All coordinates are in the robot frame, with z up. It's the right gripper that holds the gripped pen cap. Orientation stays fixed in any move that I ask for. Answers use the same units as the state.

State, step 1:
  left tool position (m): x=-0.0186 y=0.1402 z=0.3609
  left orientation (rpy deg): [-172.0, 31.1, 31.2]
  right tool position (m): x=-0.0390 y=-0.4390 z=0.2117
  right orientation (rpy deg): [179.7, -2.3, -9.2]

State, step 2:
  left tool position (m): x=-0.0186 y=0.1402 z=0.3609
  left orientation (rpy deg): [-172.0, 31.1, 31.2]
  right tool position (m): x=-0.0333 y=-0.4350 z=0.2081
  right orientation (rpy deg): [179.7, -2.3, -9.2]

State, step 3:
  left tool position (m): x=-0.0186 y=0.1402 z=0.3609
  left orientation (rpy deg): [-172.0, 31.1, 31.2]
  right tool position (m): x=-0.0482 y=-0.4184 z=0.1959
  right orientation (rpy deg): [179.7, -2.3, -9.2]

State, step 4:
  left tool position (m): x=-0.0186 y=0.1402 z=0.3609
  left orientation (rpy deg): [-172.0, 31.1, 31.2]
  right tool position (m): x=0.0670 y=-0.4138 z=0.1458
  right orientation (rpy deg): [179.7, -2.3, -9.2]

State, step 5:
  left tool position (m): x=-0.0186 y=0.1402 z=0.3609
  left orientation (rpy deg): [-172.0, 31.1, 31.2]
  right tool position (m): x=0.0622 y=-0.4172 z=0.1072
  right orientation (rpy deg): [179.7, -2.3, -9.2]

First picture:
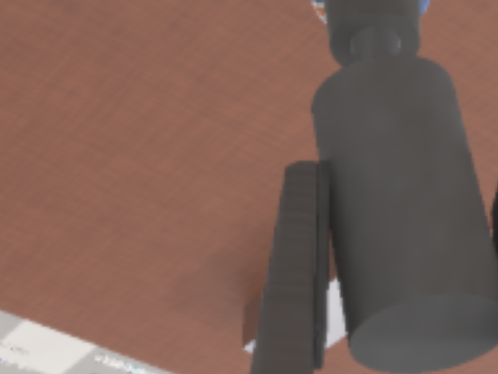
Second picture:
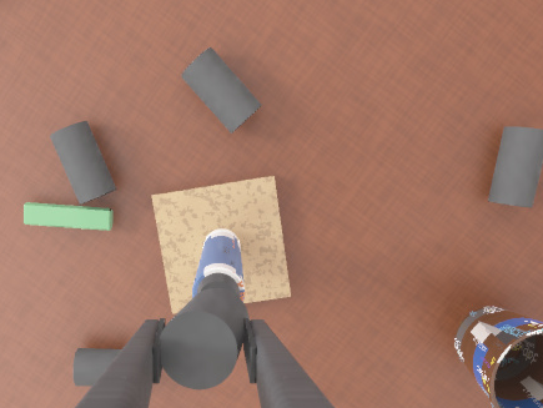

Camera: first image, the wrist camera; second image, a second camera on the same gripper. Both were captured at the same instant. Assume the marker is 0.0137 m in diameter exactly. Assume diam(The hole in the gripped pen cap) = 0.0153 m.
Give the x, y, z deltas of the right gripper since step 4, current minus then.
x=-0.0048 y=-0.0034 z=-0.0386

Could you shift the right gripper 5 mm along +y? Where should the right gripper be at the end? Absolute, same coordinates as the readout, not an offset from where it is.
x=0.0622 y=-0.4122 z=0.1072
